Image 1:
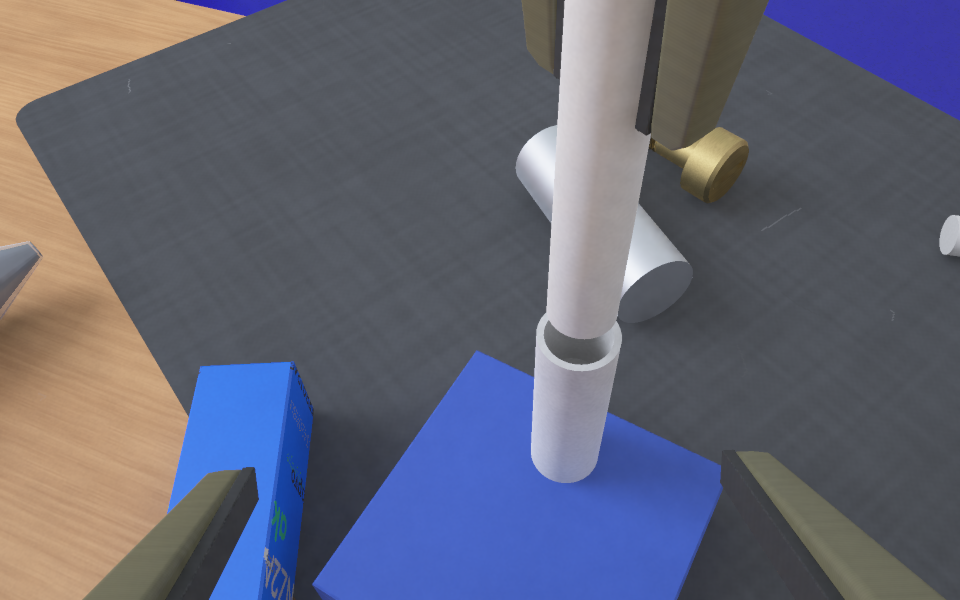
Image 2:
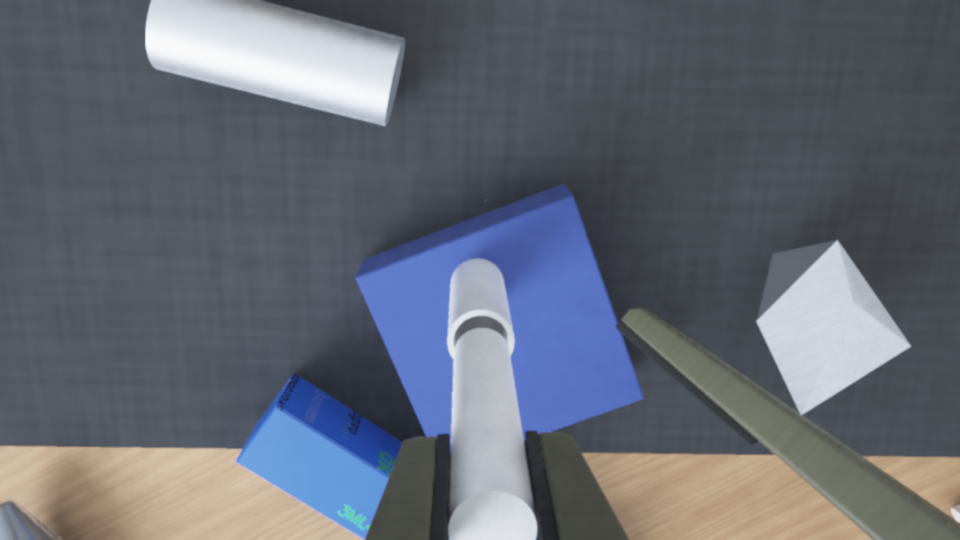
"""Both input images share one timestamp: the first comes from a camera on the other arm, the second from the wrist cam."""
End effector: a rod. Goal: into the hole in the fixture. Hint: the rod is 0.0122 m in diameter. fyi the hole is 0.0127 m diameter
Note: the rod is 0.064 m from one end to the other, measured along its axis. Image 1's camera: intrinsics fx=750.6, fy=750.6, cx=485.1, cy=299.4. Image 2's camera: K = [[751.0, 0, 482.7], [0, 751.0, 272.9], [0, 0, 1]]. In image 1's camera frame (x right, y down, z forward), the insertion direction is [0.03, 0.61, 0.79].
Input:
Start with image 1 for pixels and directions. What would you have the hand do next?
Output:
It's lined up and straight, so push it straight in.
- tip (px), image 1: (581, 310)
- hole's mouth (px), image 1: (578, 335)
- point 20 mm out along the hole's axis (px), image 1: (587, 262)
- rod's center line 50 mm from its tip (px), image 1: (612, 59)
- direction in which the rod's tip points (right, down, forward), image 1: [0.03, 0.61, 0.79]
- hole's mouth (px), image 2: (480, 341)
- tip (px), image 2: (481, 353)
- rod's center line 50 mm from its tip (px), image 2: (489, 474)
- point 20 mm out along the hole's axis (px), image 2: (483, 376)
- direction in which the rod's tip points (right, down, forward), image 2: [-0.03, -0.27, 0.96]
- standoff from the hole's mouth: 0.008 m
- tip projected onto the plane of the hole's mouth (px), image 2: (480, 341)
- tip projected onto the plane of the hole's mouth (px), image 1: (578, 335)
